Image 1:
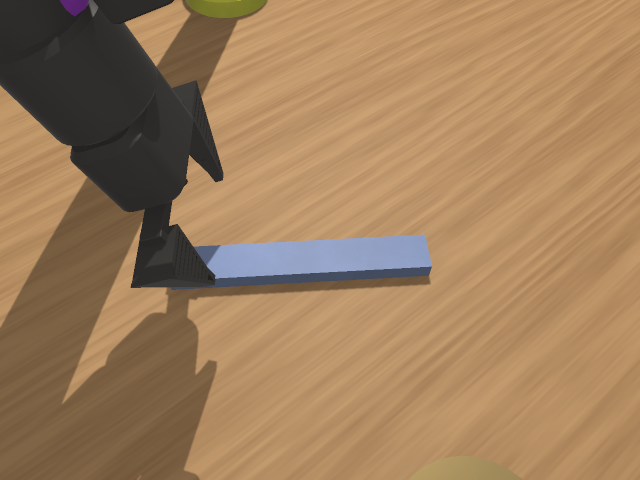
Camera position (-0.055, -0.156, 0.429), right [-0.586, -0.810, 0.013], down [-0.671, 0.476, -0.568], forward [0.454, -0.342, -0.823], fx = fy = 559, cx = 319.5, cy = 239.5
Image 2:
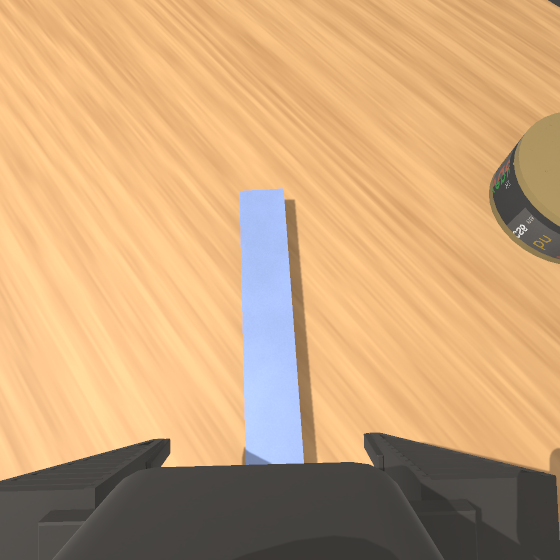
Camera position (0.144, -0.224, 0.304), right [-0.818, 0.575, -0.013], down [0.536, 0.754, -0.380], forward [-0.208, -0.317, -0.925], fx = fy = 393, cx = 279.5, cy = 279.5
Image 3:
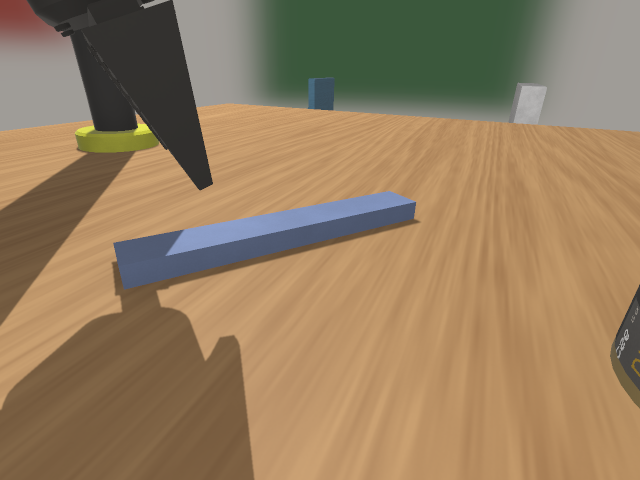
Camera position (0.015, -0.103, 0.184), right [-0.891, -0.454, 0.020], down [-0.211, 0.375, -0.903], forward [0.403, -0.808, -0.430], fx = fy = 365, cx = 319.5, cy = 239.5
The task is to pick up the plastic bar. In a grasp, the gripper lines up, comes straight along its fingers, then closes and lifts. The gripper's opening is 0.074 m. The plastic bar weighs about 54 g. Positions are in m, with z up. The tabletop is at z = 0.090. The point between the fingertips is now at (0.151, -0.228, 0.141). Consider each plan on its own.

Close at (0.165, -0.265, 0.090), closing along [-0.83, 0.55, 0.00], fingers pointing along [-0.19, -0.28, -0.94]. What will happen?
A finger hits the plastic bar on the way in.

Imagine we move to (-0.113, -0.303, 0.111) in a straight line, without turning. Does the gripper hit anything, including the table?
Yes

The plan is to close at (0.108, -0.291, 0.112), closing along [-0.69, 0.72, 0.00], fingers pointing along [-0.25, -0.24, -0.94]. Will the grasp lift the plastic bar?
No

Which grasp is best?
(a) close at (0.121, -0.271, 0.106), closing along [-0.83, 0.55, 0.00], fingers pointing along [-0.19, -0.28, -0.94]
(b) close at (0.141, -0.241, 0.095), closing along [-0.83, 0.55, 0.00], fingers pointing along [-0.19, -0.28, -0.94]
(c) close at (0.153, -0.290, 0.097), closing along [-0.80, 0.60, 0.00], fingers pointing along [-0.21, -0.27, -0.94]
(b)

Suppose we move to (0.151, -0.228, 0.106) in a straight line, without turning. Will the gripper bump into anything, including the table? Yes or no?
No
